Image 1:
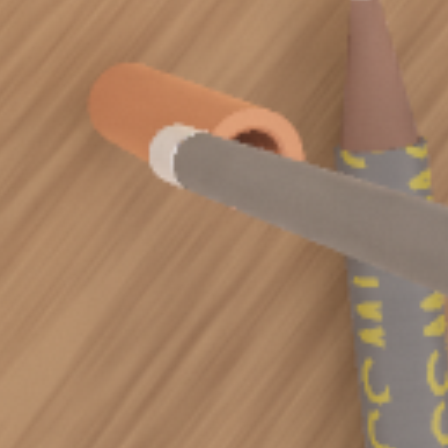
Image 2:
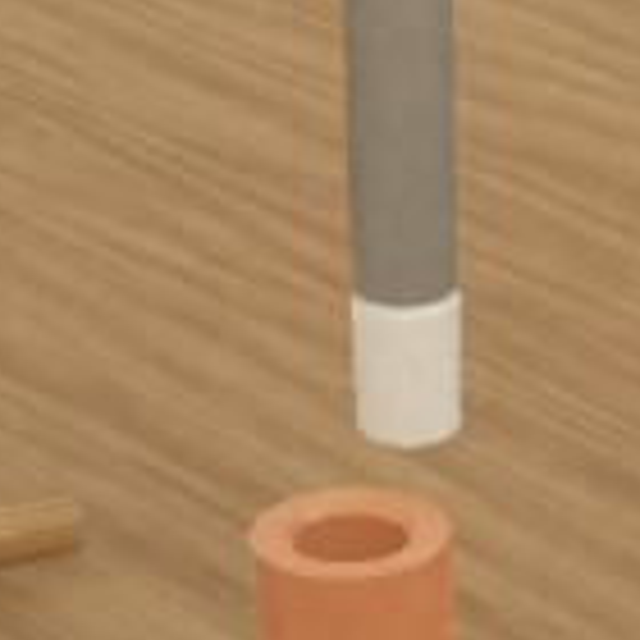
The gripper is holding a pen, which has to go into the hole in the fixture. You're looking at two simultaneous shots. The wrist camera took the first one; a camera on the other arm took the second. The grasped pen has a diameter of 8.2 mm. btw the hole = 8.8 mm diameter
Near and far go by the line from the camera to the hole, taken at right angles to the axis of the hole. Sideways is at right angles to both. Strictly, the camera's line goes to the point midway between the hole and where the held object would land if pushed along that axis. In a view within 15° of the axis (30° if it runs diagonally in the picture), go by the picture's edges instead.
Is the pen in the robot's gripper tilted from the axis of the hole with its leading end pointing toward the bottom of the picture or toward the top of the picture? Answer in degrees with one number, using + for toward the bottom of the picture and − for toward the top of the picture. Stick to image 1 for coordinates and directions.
2

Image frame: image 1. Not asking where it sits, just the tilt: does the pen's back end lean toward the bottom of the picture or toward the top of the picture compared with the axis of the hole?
up

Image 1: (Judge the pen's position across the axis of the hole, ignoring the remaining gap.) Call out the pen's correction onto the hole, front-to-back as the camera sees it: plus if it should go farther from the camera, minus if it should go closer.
+12.1 mm

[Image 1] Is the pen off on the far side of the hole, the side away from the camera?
No

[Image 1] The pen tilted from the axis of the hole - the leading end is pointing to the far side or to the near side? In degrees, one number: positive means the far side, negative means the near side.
-1
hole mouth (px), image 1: x=253, y=160
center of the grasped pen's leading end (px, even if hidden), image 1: x=174, y=153
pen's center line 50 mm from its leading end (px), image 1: x=294, y=195
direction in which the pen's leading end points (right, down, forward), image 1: [-0.38, 0.01, 0.93]
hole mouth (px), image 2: x=350, y=532
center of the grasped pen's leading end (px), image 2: x=409, y=431
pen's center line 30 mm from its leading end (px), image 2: x=399, y=84
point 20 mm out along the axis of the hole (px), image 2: x=337, y=295
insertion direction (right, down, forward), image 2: [-0.05, 0.88, 0.48]
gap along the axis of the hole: 2.7 mm
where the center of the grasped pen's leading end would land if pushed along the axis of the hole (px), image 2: x=410, y=462
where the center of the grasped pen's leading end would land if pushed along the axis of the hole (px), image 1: x=169, y=150
